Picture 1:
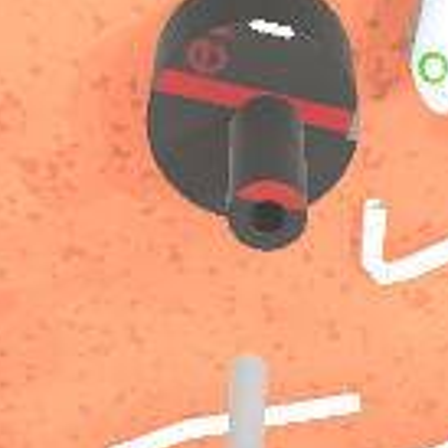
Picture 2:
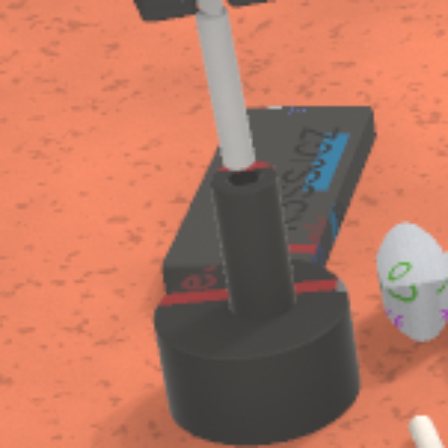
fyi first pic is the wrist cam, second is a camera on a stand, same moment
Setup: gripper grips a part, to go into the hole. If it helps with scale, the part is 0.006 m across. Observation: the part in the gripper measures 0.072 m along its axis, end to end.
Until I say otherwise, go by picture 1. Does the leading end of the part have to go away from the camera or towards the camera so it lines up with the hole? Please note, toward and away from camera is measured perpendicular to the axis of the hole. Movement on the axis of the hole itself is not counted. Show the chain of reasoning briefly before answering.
Picture 1: leading end at [249, 365], hole at [267, 218]
Picture 2: leading end at [239, 163], hole at [243, 176]
Let g be the gap along the axis, d the offset away from picture 1's camera, and s the offset to the right in picture 1
s ≈ -3.0 mm
In picture 1 it looks 24.1 mm out along the axis: 0.54 g + 0.84 d + 0.01 s = 24.1
In picture 2 it looks 2.4 mm out along the axis: 0.88 g - 0.47 d + 0.06 s = 2.4
Solving: g = 13.6 mm, d = 20.0 mm
So: Towards
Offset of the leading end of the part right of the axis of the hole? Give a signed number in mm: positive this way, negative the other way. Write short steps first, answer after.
Leading end at [249, 365], hole at [267, 218]
Gap along the axis ≈ 13.5 mm
Pushed straight in, it lands at [249, 316]
Its miss has a component of 17.3 px left
Scale that way ≈ 5.83 px/mm
Offset = 17.3 / 5.83 = 3.0 mm
So: -3.0
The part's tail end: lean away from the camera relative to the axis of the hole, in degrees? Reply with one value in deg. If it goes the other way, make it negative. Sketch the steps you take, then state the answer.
If it were straight, the part would be seen about 40° from end-on
It's seen about 42° from end-on
Its tail end leans 42 - 40 = 2° away from the camera, so its leading end points towards the camera
So: 2
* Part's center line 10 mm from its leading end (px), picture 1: [247, 406]
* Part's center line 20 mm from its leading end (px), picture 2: [222, 70]
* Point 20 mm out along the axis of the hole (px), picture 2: [229, 84]
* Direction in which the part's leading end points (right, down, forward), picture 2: [0.08, 0.81, 0.58]
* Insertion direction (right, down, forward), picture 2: [0.06, 0.83, 0.56]
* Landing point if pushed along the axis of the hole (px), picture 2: [249, 226]
